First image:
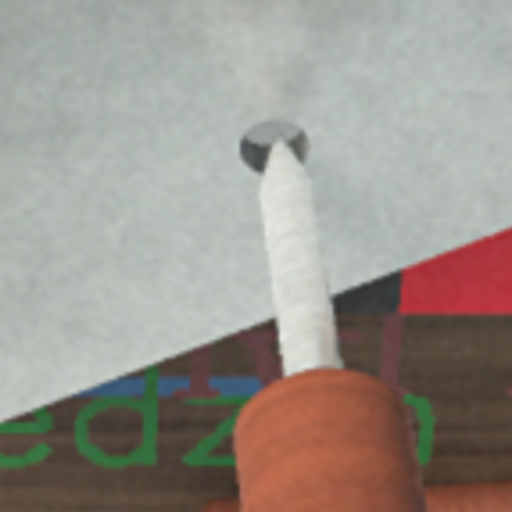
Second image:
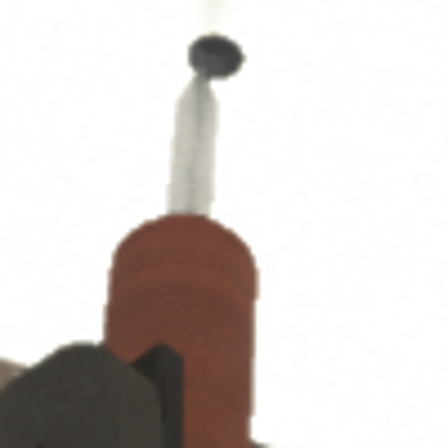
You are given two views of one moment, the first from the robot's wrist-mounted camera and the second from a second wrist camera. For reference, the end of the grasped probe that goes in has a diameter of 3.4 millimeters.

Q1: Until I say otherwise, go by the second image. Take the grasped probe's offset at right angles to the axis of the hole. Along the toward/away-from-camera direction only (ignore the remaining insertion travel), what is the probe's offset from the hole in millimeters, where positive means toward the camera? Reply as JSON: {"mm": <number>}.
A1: {"mm": -1}

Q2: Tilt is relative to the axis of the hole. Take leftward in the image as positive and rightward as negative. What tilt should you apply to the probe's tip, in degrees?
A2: -2°

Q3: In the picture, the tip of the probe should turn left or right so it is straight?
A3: right

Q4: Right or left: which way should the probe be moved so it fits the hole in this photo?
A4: right

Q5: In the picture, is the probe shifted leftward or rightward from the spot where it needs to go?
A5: It's shifted leftward.

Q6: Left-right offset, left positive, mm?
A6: 1 mm

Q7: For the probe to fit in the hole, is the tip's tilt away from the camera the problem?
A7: Yes

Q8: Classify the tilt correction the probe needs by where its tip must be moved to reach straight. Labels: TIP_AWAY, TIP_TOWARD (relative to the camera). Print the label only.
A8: TIP_TOWARD
